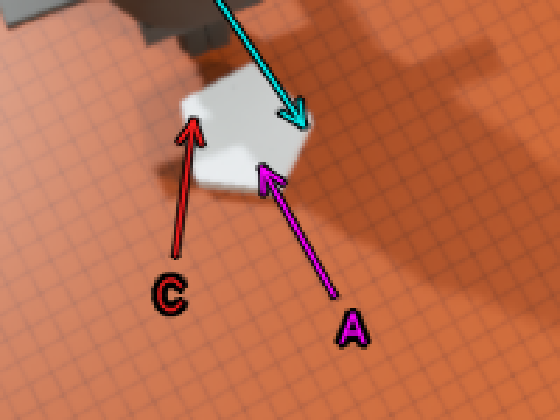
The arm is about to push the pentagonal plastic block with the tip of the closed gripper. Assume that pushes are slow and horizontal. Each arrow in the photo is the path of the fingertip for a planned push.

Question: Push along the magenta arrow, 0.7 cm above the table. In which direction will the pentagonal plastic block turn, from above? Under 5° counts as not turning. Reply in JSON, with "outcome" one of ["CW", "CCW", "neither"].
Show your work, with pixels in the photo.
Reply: The push goes from [334, 295] to [262, 168].
In the photo, it goes mostly up.
The center of mass is at [244, 134].
The push's line passes through the center of mass.
Pushing up, through the center of mass, slides it with almost no turn.
Answer: {"outcome": "neither"}
